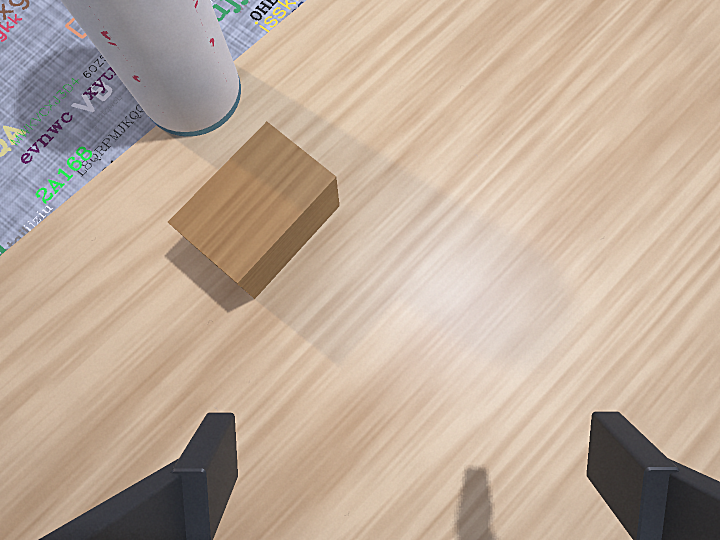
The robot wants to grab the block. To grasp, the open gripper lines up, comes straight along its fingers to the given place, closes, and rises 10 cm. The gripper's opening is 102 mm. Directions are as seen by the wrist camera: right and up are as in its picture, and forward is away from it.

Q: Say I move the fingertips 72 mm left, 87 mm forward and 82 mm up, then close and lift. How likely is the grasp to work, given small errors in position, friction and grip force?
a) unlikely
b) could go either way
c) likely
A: c

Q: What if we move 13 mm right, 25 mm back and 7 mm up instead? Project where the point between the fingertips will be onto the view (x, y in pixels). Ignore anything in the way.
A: (474, 451)
